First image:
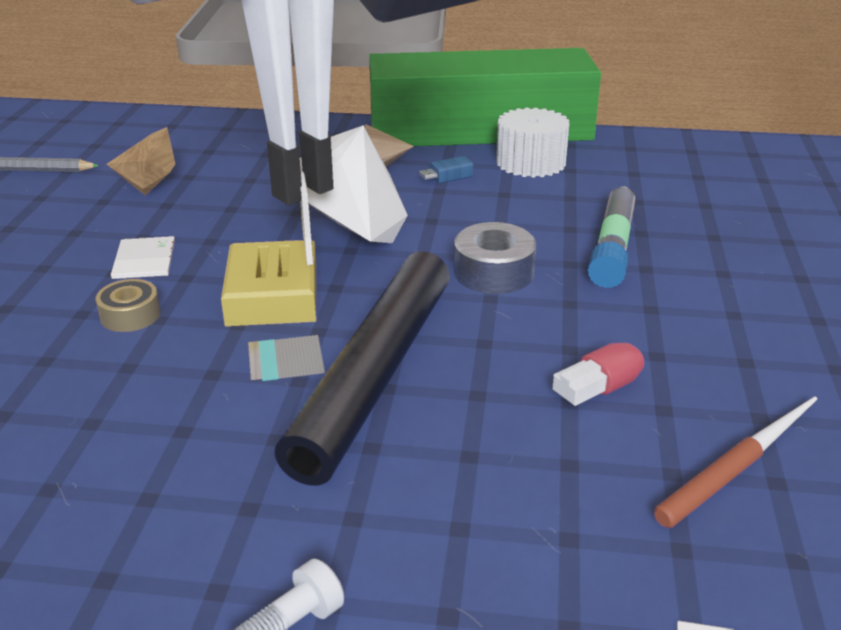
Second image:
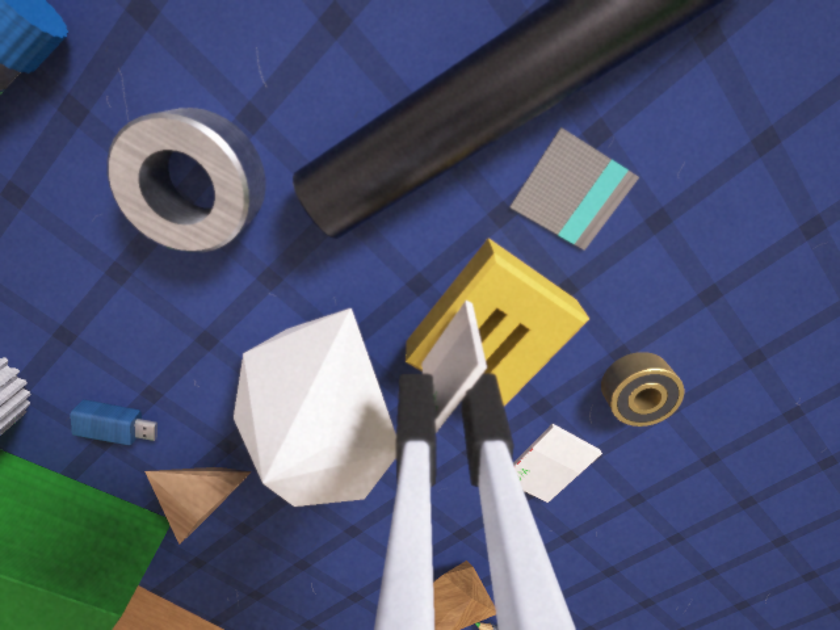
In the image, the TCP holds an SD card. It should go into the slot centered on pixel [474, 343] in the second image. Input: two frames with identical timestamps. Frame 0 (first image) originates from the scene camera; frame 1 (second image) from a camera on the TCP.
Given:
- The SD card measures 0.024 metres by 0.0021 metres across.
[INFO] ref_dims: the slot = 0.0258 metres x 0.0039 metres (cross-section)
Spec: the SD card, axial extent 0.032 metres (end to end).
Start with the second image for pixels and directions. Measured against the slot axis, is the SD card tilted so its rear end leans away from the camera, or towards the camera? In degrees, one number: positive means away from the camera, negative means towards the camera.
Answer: 0.0
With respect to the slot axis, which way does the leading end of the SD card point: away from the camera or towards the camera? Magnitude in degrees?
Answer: 0.0 deg
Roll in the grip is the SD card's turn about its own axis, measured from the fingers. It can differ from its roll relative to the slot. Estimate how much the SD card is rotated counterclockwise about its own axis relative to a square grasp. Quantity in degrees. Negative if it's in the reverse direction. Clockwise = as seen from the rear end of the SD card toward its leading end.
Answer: -30.3
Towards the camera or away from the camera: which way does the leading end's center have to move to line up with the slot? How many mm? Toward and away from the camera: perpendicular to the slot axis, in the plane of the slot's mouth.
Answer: Away, 7.0 mm
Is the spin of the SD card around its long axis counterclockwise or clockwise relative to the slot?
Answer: Counterclockwise
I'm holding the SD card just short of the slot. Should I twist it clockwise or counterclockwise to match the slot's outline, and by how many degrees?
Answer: Clockwise, 4.8 degrees.
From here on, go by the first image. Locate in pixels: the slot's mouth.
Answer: (283, 260)
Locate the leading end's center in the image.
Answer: (307, 250)
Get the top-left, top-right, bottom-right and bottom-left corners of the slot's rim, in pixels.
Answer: (279, 245), (288, 245), (287, 276), (277, 276)
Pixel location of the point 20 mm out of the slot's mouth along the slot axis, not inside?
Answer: (279, 218)
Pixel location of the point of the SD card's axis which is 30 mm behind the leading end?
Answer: (302, 185)
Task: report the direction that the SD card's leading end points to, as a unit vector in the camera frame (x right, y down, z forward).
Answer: [0.00, 0.83, 0.55]
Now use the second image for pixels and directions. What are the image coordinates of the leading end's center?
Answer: (446, 333)
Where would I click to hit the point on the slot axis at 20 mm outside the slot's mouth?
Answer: (482, 382)
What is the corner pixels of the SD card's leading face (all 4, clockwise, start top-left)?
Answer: (465, 300), (471, 303), (428, 365), (422, 362)
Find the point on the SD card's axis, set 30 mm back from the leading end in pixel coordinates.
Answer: (453, 398)
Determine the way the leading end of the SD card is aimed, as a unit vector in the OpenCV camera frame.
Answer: [-0.01, -0.47, 0.88]
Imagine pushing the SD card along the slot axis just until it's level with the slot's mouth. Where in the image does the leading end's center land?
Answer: (445, 327)
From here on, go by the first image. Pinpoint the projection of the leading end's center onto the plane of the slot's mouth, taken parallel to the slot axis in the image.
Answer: (308, 258)
